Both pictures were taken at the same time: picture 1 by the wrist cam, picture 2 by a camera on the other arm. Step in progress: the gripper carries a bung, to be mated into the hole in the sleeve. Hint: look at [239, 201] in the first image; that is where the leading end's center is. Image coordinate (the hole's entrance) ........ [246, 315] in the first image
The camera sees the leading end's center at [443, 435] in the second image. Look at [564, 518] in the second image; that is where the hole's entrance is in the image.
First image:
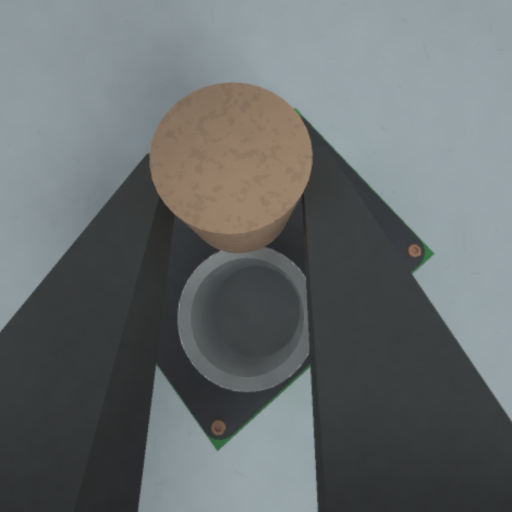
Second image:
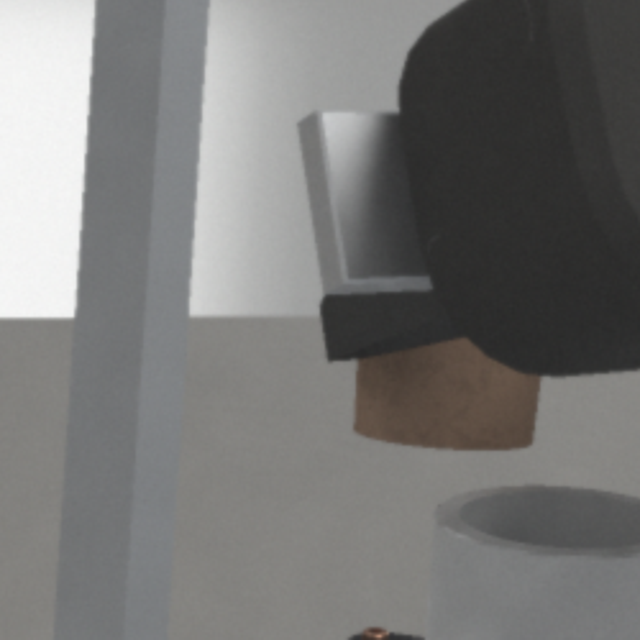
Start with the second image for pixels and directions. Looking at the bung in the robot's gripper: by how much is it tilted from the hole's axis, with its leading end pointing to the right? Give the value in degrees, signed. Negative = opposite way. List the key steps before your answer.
Leading end at [443, 435]
10 mm back along its center line: [448, 378]
If it were straight, that would be at [447, 378]
The difference has a component of 1.1 px to the right
At about 5.71 px/mm, that's 1.1 / 5.71 = 0.2 mm
Its back end leans asin(0.2 / 10) = 1° that way, so its leading end points to the left
Answer: -1
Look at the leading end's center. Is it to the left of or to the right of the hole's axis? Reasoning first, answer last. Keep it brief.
Leading end at [443, 435], hole at [564, 518]
Gap along the axis ≈ 6.2 mm
Pushed straight in, it lands at [441, 471]
Its miss has a component of 125.6 px to the left
Scale that way ≈ 5.95 px/mm
Offset = 125.6 / 5.95 = 21.1 mm
Answer: left
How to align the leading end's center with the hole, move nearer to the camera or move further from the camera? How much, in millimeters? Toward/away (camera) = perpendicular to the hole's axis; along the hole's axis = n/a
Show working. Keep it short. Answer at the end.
Leading end at [443, 435], hole at [564, 518]
Gap along the axis ≈ 6.2 mm
Pushed straight in, it lands at [441, 471]
Its miss has a component of 39.2 px further from the camera
Scale that way ≈ 1.51 px/mm
Offset = 39.2 / 1.51 = 26.0 mm
Answer: 26.0 mm nearer
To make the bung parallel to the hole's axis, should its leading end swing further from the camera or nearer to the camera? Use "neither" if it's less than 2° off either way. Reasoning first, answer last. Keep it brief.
If it were straight, the bung would be seen about 77° from end-on
It's seen about 82° from end-on
Its back end leans 82 - 77 = 5° further from the camera, so its leading end points nearer to the camera
Answer: further
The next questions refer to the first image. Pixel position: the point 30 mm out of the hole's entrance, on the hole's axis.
[234, 322]
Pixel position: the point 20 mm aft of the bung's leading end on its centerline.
[235, 181]
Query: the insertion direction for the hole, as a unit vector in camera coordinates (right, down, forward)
[0.06, 0.25, 0.97]
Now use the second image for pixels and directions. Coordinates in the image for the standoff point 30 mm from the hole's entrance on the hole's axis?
[576, 332]
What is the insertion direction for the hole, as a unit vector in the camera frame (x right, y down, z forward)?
[-0.07, 1.00, 0.00]
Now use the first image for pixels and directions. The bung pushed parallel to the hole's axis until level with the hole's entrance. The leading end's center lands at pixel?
[241, 205]
